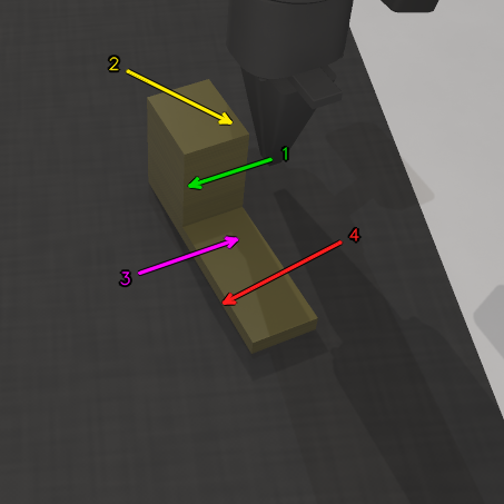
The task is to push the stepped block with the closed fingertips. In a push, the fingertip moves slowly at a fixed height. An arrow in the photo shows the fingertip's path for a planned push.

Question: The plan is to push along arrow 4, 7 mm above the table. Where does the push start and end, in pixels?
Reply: From (340, 242) to (224, 302)

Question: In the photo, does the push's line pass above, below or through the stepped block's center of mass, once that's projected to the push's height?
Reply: Below it

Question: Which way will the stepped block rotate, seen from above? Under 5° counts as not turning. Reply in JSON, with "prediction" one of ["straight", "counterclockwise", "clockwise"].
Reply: {"prediction": "clockwise"}
